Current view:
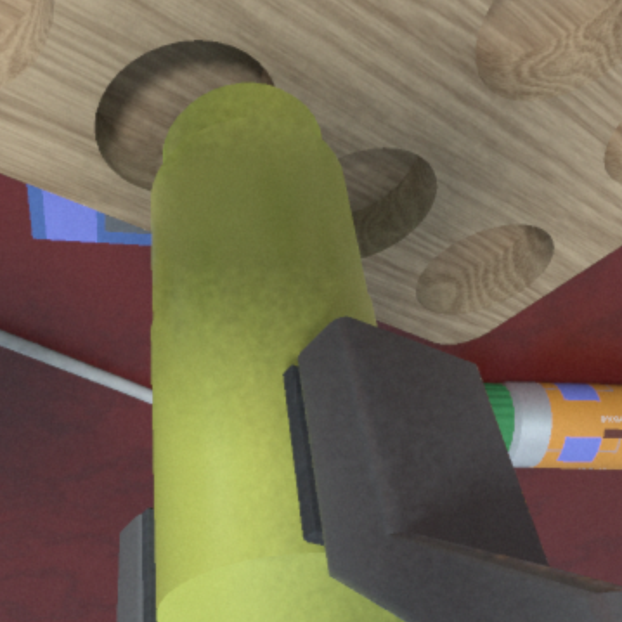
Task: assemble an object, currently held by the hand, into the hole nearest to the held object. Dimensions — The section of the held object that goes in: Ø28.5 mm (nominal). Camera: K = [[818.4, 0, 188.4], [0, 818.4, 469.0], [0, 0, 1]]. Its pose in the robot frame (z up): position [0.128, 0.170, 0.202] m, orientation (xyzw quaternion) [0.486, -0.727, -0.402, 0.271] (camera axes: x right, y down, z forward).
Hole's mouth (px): (187, 124)
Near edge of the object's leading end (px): (229, 84)
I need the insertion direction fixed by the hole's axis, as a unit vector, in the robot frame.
[0.16, 0.10, -0.98]
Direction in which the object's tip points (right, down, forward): [-0.04, -0.85, 0.52]
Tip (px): (241, 152)
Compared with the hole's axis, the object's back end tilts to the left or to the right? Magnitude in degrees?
5 degrees left
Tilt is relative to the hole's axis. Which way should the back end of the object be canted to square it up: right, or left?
It should be canted right.
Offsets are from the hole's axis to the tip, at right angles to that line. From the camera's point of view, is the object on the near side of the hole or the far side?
The far side.
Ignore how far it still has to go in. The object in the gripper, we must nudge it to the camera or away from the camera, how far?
To the camera, 7 mm.
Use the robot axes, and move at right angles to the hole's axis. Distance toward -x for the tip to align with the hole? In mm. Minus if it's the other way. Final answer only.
-8
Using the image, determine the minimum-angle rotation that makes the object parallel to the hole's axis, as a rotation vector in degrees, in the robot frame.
[4, -8, 0]
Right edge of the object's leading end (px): (317, 136)
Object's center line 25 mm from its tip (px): (252, 252)
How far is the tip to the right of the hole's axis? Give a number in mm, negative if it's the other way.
8
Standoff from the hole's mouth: 2 mm
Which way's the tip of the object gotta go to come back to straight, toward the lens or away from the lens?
Toward
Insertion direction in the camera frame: [-0.15, -0.89, 0.43]
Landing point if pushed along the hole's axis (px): (239, 143)
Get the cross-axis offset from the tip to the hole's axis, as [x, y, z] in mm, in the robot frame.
[8.5, 6.7, 2.0]
